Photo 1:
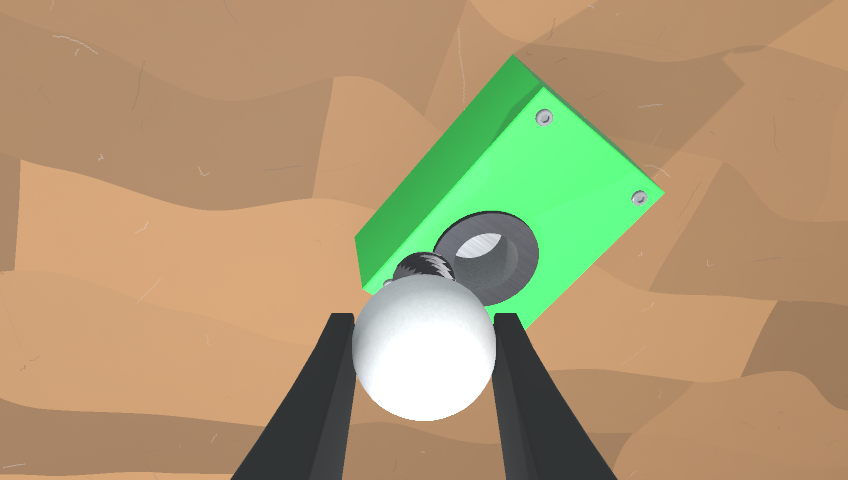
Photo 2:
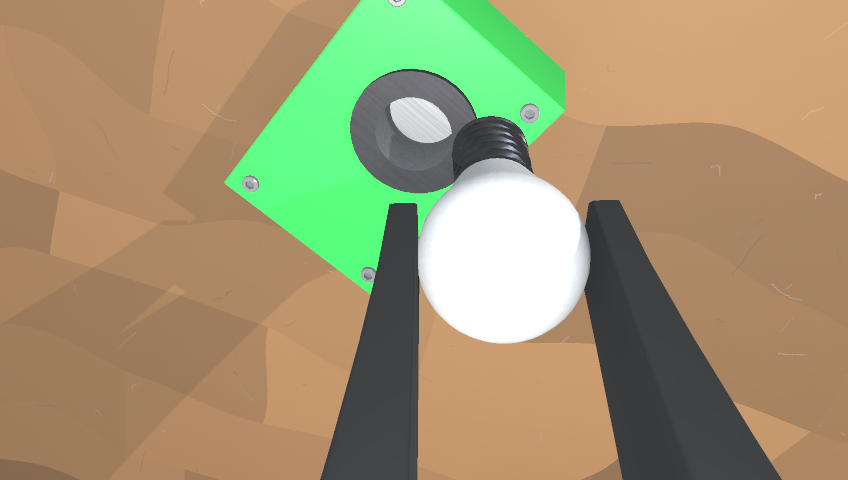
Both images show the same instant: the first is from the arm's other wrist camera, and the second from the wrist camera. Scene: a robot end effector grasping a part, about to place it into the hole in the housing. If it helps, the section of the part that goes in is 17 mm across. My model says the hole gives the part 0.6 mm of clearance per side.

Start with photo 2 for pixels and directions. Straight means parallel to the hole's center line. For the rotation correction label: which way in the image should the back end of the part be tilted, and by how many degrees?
Left, 12°

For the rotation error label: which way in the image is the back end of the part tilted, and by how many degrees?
Right, 12°

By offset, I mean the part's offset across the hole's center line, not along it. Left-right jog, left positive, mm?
17.2 mm

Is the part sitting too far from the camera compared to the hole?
No

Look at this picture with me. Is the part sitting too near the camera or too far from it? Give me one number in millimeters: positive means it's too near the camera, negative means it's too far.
+5.8 mm

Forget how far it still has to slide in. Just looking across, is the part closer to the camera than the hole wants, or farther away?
closer

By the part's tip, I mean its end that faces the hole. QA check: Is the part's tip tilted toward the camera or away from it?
The tip is tilted 7° toward the camera.

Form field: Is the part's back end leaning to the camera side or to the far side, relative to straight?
The back end leans 7° to the far side.
